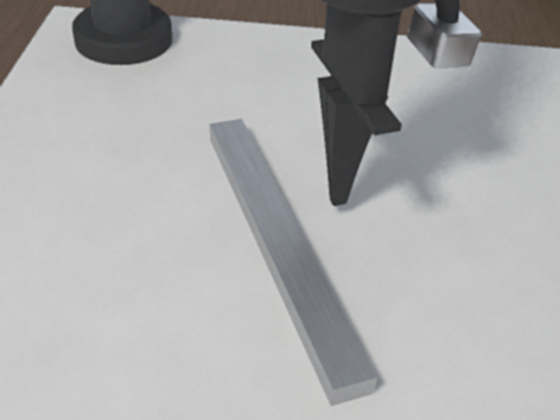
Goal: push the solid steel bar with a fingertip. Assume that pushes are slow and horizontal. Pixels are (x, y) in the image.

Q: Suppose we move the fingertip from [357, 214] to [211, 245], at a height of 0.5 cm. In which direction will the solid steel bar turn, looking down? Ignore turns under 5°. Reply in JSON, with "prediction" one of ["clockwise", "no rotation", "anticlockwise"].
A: {"prediction": "anticlockwise"}
